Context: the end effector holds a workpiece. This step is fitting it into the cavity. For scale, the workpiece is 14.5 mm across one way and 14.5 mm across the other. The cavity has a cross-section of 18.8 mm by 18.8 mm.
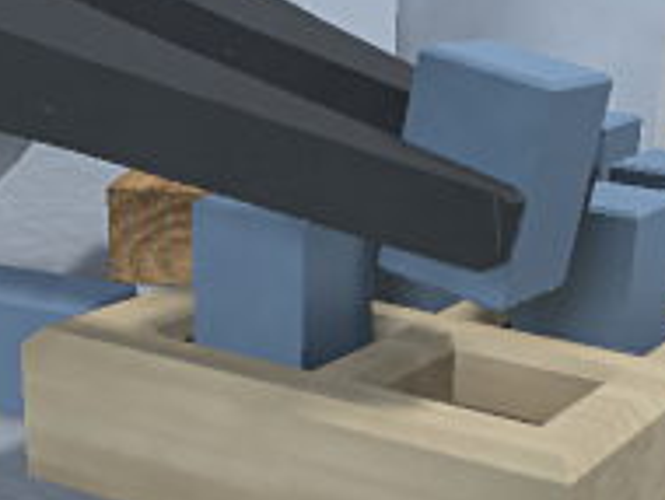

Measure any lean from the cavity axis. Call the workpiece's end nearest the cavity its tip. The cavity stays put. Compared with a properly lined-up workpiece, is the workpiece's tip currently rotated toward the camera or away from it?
The tip is rotated 3° away from the camera.
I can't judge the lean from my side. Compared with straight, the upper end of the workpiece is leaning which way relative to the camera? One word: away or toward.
toward
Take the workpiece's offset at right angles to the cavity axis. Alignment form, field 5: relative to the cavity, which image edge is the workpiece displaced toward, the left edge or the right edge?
Left edge
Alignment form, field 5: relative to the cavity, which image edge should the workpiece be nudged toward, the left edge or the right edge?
Right edge
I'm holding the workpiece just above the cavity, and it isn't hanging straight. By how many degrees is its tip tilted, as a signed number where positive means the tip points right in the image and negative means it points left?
-9°
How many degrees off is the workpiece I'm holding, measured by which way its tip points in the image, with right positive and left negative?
-9°
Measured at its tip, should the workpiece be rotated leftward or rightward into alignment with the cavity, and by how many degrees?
Rightward, 9°
